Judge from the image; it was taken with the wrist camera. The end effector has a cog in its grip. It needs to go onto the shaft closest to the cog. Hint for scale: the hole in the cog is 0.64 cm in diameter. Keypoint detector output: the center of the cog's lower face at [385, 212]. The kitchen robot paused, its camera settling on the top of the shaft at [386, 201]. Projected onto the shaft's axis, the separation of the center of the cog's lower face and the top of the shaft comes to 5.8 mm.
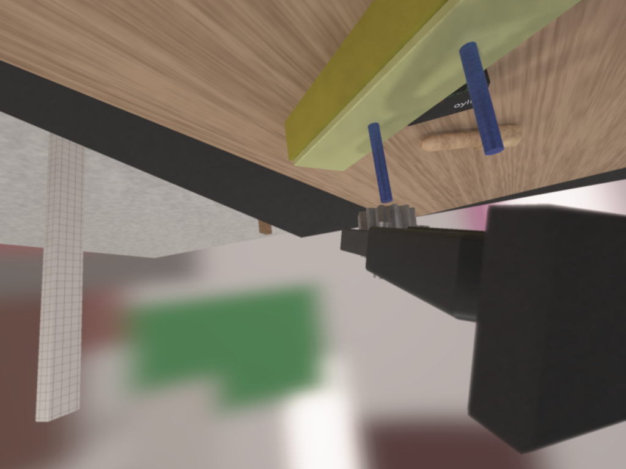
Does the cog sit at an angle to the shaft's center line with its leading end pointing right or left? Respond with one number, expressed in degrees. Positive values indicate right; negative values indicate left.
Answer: +4
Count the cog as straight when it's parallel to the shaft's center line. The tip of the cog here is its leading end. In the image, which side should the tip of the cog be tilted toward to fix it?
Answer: Left
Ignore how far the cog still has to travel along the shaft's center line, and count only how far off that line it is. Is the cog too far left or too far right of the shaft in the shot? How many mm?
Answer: Left, 1.5 mm
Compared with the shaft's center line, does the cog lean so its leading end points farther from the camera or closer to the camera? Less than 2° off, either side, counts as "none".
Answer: farther
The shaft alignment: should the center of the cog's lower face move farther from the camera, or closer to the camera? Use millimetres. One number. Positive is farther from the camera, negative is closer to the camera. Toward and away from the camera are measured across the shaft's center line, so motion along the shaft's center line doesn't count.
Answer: -0.2
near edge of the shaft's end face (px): [386, 199]
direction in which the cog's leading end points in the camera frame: [-0.03, -0.97, 0.23]
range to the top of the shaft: 16.0 cm
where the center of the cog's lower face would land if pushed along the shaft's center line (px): [383, 202]
